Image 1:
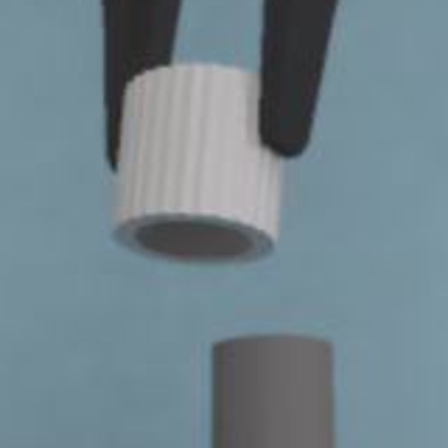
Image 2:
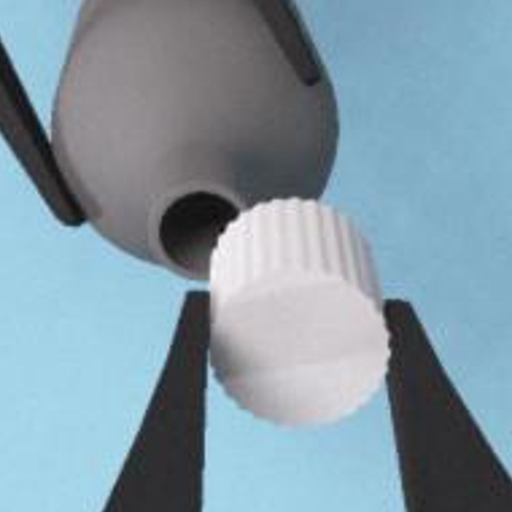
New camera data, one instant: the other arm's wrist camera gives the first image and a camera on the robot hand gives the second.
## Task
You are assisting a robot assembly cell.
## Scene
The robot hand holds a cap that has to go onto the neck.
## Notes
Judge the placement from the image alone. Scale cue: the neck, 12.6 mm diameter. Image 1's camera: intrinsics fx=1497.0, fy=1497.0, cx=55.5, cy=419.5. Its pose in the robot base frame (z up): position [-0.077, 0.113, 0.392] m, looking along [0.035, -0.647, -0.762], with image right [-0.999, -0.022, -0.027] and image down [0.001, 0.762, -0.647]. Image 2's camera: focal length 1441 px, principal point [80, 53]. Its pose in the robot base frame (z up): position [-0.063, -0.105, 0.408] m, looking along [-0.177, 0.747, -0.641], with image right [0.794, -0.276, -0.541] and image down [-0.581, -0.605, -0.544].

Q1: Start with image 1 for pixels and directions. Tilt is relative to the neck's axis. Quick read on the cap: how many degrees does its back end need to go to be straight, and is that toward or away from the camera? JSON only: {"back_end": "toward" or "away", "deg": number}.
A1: {"back_end": "toward", "deg": 3}
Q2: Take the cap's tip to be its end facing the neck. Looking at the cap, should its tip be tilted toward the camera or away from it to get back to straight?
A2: away
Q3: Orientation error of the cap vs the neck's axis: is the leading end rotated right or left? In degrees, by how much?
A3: Left, 5°
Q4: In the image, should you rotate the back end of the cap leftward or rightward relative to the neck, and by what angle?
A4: Leftward, 5°
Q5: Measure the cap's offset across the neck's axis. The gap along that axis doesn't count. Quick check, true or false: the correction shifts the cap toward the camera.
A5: True
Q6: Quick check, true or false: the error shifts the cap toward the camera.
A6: False
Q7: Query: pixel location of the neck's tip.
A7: [271, 345]
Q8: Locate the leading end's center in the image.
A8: [193, 240]
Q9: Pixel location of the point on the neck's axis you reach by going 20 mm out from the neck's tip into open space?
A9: [269, 159]
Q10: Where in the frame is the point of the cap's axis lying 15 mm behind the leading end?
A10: [205, 111]
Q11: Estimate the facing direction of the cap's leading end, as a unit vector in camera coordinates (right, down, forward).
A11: [-0.10, 0.98, -0.19]
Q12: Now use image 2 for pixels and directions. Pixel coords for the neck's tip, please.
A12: [202, 232]
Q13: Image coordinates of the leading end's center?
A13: [292, 272]
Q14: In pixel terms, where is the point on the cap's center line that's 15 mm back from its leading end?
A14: [297, 341]
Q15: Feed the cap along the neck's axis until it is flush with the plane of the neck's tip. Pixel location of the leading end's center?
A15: [282, 232]
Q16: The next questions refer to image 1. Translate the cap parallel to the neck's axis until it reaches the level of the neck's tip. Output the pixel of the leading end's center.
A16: [193, 355]
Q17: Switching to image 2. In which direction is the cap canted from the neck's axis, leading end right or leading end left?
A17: Right
